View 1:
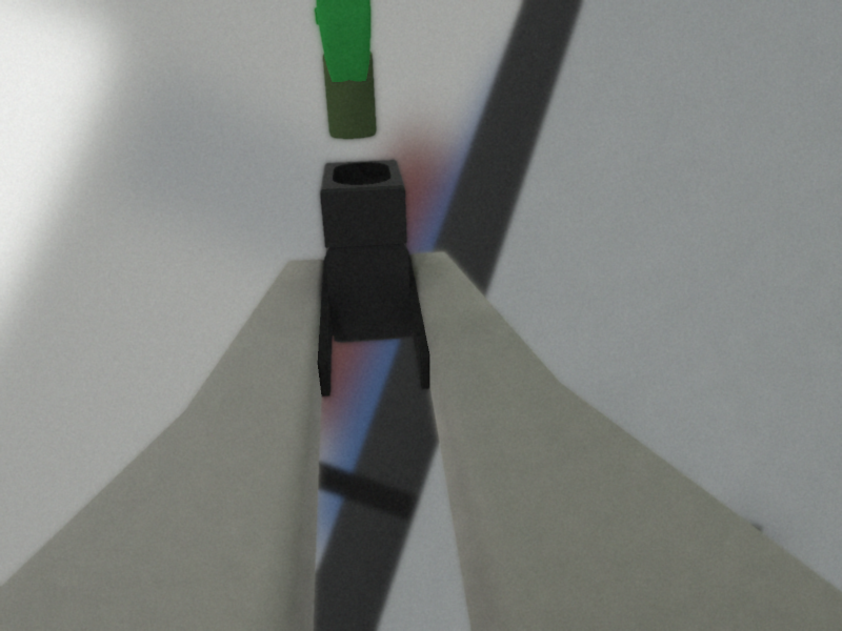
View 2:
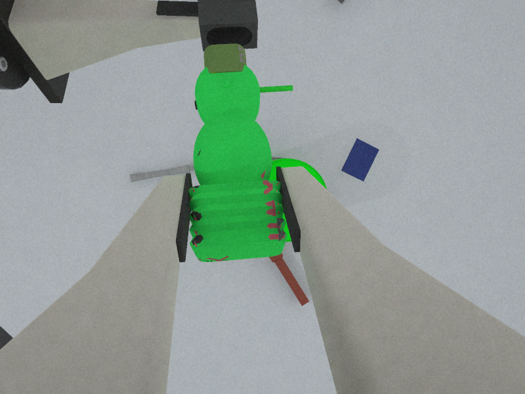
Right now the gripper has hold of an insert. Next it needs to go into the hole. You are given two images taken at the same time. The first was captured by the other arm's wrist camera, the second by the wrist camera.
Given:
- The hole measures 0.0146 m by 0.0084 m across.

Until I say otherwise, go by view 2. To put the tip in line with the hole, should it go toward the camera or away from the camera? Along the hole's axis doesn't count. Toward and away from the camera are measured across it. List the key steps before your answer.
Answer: View 2: tip at (224, 51), hole at (229, 37)
View 1: tip at (353, 131), hole at (361, 172)
Let g be the gap along the axis, d the offset away from view 2's camera, and s the offset to the right in view 2
s ≈ -1.9 mm
In view 2 it looks 4.0 mm out along the axis: 0.72 g + 0.69 d + 0.01 s = 4.0
In view 1 it looks -0.8 mm across the axis (right is positive): 1.0 d - 0.01 s = -0.8
Solving: g = 6.4 mm, d = -0.8 mm
Answer: Away
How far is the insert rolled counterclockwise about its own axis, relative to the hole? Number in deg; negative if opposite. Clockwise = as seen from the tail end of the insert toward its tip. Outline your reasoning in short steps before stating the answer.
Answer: Across its tip, its midline runs from (204, 52) to (243, 50)
Matched to the hole, that would run from (204, 52) to (243, 50)
So it's rolled about 0°
Answer: 0
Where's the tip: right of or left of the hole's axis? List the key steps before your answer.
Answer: Tip at (224, 51), hole at (229, 37)
Gap along the axis ≈ 6.3 mm
Pushed straight in, it lands at (223, 35)
Its miss has a component of 6.1 px left
Scale that way ≈ 3.18 px/mm
Offset = 6.1 / 3.18 = 1.9 mm
Answer: Left
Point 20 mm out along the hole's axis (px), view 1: (351, 24)
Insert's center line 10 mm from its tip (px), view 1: (347, 55)
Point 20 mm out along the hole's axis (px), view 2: (233, 89)
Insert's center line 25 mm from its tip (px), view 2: (229, 120)
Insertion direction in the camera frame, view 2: [-0.10, -0.92, 0.37]
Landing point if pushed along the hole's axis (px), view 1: (356, 176)
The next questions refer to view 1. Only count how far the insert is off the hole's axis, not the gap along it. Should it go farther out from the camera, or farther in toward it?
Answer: Farther out from the camera, 1.9 mm.
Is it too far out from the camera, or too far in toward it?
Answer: Too far in toward the camera, 1.9 mm.
